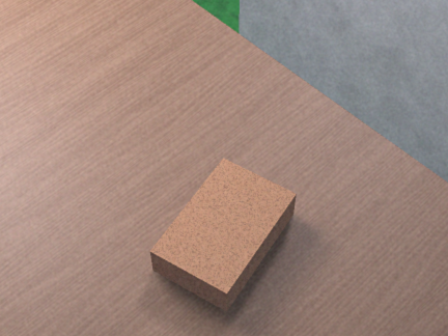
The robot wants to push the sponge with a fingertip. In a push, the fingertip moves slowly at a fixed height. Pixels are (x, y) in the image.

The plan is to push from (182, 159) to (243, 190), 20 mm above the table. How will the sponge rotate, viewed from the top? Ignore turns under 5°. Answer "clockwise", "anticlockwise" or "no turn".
clockwise
